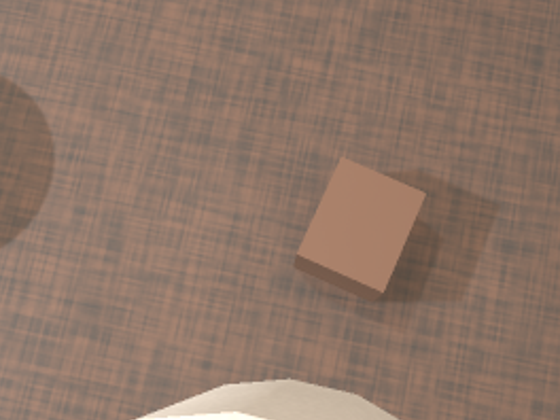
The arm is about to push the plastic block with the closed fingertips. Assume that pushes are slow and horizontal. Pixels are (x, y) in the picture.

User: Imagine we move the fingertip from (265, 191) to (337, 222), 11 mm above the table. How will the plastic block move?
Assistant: It slides along with almost no turn.
